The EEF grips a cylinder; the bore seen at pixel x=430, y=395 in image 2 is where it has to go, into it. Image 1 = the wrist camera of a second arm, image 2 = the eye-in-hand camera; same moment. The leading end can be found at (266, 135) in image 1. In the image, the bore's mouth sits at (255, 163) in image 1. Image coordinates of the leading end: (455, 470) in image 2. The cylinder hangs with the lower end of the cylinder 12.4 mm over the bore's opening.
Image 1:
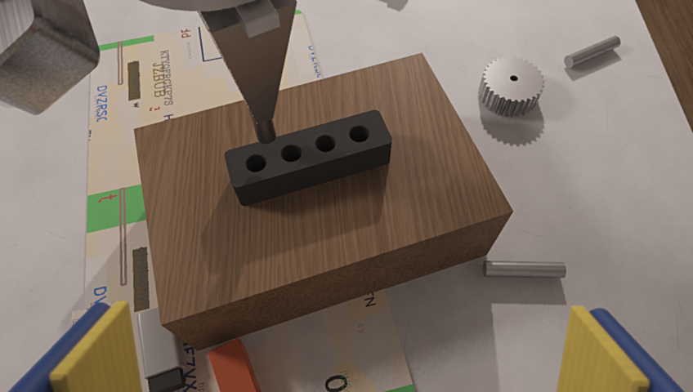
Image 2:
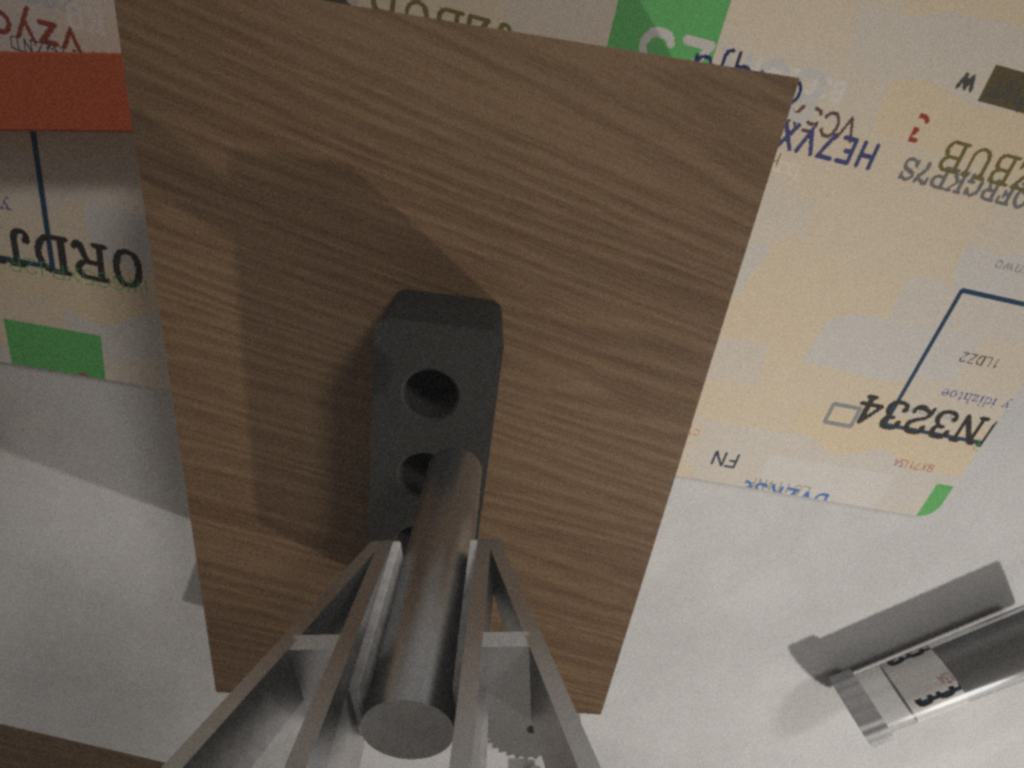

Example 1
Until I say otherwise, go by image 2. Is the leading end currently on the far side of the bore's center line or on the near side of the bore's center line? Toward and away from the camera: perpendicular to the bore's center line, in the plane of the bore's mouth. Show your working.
Image 2: leading end at (455, 470), bore at (430, 395)
Image 1: leading end at (266, 135), bore at (255, 163)
Let g be the gap along the axis, d the offset away from image 2's camera, and s the offset to the right in image 2
s ≈ 7.8 mm
In image 2 it looks 13.7 mm out along the axis: 0.46 g + 0.89 d - 0.06 s = 13.7
In image 1 it looks 12.6 mm out along the axis: 0.58 g - 0.09 d + 0.81 s = 12.6
Solving: g = 12.3 mm, d = 9.6 mm
So: far side
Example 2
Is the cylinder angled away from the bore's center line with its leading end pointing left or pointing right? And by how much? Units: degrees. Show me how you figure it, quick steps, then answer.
Leading end at (455, 470)
50 mm back along its center line: (411, 709)
If it were straight, that would be at (427, 709)
The difference has a component of 15.8 px left
At about 8.41 px/mm, that's 15.8 / 8.41 = 1.9 mm
Its rear end leans asin(1.9 / 50) = 2° that way, so its leading end points right
So: 2° right
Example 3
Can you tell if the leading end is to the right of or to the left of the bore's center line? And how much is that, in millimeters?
7.8 mm right
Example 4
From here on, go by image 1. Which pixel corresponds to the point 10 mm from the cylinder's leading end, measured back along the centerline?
(263, 125)
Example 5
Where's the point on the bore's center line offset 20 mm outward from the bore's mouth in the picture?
(248, 142)
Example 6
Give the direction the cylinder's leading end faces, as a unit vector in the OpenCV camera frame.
[0.01, 0.46, 0.89]
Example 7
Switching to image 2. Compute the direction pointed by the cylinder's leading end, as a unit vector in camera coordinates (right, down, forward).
[0.01, -0.43, 0.90]
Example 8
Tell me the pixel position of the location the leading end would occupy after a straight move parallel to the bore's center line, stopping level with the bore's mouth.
(458, 439)
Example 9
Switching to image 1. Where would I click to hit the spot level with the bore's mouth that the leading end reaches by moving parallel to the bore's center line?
(270, 148)
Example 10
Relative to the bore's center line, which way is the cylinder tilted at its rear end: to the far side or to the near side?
near side
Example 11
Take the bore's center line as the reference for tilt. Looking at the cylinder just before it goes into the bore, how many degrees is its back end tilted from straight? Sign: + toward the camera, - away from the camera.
+2°
